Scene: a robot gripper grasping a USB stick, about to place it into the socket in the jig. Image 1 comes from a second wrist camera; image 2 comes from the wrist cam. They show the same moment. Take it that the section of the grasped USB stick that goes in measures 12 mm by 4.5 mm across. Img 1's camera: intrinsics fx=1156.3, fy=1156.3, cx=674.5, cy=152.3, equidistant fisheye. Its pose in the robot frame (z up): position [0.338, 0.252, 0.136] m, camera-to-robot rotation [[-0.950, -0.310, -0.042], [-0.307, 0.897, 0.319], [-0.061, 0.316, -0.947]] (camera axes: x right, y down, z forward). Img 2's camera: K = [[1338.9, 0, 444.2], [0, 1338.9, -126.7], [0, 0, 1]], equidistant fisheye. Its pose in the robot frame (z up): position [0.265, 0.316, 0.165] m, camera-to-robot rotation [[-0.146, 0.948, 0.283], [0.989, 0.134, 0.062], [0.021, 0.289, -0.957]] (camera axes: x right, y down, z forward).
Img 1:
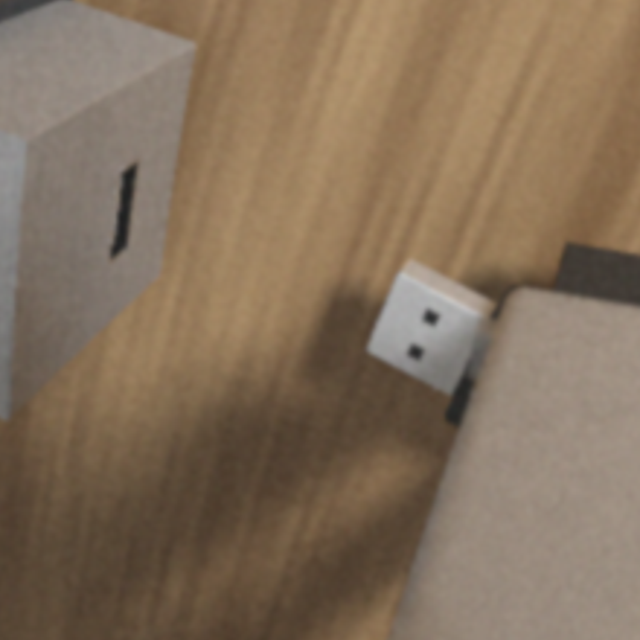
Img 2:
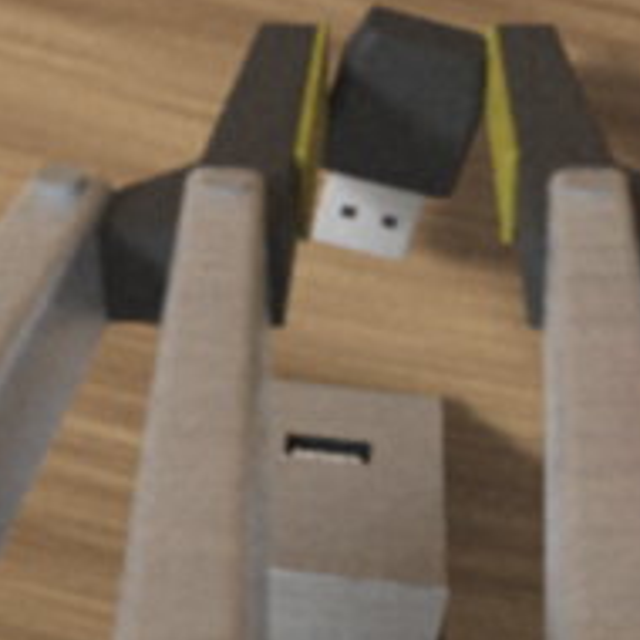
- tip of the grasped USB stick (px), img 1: [387, 304]
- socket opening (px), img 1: [123, 211]
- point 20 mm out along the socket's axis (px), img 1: [265, 264]
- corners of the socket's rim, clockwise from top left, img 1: [119, 173], [138, 160], [127, 246], [109, 261]
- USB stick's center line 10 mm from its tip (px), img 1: [460, 343]
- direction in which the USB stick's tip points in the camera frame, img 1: [-0.89, -0.46, -0.03]
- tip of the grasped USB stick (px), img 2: [357, 241]
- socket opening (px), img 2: [328, 448]
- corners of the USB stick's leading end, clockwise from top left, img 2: [314, 220], [402, 242], [402, 262], [311, 240]
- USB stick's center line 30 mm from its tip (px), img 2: [424, 46]
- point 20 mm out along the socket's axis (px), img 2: [343, 340]
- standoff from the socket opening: 35.7 mm
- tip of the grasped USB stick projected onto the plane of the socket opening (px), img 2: [329, 444]
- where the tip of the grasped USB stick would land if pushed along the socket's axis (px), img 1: [126, 209]
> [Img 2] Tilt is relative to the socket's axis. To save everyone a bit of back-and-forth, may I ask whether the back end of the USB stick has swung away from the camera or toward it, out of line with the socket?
Toward
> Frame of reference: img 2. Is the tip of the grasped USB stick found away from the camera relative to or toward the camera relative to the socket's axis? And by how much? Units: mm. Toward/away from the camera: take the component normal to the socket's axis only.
away, 0.9 mm
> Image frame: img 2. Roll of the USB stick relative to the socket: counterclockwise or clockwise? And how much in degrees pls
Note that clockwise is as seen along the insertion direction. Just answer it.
0°
